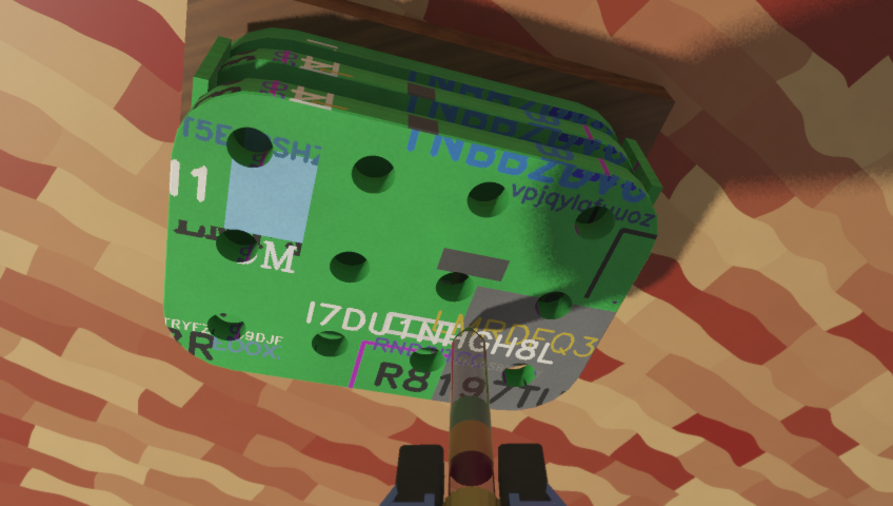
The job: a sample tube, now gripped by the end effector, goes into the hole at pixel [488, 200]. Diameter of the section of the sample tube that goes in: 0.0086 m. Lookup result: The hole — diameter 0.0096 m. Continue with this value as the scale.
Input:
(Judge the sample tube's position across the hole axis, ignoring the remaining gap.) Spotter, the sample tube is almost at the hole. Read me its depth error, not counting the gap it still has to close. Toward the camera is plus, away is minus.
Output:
-38 mm
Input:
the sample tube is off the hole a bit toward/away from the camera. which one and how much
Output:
away, 38 mm
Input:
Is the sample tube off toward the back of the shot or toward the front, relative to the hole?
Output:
Toward the back
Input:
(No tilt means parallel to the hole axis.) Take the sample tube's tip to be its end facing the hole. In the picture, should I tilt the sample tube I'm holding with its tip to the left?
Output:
Yes
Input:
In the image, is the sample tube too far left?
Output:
Yes
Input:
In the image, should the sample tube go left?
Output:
No
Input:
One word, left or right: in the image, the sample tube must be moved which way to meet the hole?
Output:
right
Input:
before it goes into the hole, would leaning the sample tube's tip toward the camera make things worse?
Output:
no
